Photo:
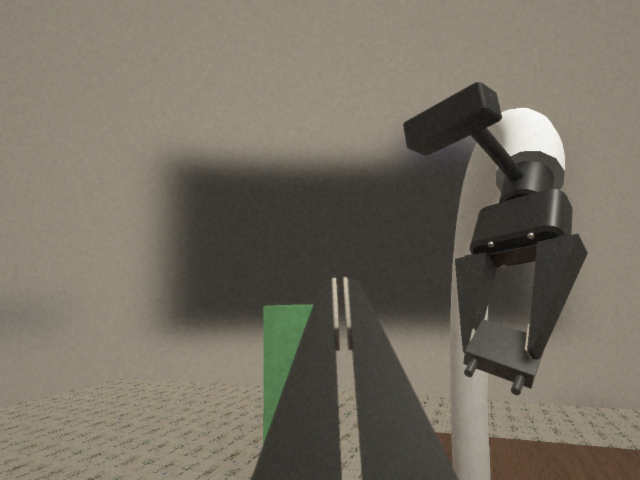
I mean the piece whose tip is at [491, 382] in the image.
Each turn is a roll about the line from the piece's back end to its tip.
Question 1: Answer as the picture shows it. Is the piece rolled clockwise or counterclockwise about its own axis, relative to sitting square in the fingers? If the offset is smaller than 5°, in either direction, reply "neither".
Clockwise
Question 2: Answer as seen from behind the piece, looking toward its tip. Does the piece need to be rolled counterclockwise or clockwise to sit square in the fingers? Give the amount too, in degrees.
28° clockwise
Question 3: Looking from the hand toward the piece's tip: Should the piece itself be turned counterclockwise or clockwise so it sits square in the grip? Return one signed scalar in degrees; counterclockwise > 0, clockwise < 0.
-28
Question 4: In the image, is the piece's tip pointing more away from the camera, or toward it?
Toward
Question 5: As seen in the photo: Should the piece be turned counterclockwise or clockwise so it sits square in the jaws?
Counterclockwise
